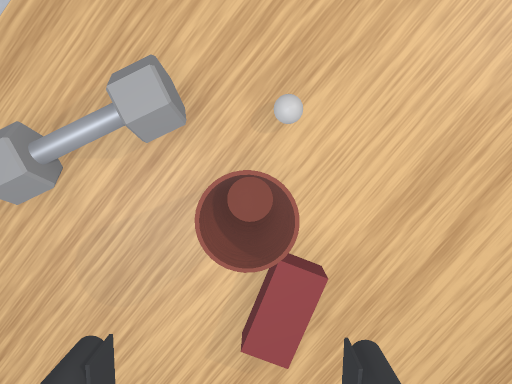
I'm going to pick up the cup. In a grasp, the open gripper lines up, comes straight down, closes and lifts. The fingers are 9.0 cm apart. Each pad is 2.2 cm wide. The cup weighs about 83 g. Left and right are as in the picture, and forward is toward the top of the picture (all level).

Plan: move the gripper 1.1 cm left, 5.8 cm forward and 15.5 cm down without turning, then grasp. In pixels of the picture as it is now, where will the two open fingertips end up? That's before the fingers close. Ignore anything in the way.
(175, 175) and (284, 177)

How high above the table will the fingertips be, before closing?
9.2 cm

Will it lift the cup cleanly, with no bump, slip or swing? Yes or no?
No

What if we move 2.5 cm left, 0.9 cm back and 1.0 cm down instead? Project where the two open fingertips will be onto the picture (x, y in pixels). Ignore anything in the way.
(68, 363) and (278, 367)

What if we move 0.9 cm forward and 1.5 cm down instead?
(127, 319) and (334, 322)

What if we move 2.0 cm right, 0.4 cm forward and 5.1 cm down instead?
(189, 293) and (355, 296)
